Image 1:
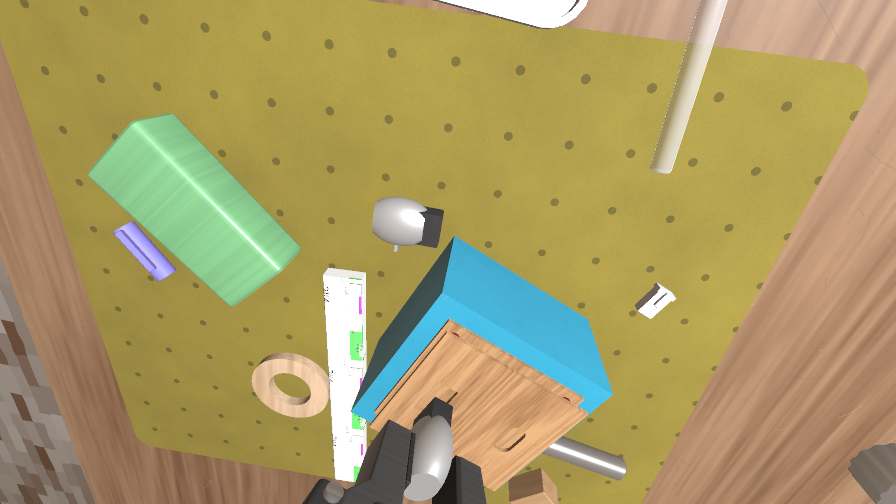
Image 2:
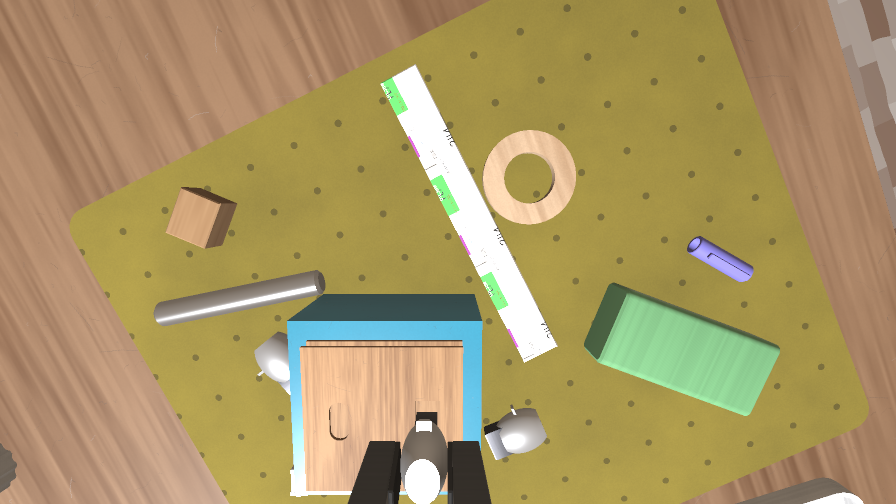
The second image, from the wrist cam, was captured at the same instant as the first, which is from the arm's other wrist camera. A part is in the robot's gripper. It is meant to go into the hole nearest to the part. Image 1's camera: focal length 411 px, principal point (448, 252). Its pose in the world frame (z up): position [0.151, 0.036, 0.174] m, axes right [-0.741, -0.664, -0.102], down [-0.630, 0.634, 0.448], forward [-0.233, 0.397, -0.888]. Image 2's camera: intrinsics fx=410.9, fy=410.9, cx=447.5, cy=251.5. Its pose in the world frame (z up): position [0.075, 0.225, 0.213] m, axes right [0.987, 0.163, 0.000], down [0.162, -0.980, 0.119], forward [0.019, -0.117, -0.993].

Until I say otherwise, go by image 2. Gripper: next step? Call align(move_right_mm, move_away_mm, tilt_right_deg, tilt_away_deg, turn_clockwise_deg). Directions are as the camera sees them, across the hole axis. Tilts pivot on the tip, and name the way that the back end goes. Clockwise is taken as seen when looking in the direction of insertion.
align(0.0, 0.0, 0, 0, 0)
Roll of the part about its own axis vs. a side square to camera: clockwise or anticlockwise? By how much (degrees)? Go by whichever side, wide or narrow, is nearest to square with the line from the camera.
Anticlockwise, 5°
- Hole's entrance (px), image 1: (435, 400)
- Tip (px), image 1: (433, 412)
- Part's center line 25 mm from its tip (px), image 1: (423, 474)
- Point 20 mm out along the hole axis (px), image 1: (427, 444)
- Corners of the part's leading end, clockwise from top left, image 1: (435, 396), (452, 405), (431, 427), (415, 418)
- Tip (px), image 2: (427, 430)
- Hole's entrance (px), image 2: (428, 421)
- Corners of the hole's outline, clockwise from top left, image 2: (415, 401), (440, 401), (440, 442), (415, 442)
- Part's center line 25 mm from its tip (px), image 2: (423, 472)
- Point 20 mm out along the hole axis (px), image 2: (425, 452)
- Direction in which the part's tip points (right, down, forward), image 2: [0.00, -0.12, 0.99]
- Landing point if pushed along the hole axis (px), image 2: (428, 421)
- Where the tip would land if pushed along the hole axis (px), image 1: (435, 400)
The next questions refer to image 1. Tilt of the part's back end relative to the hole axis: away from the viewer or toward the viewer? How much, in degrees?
0°
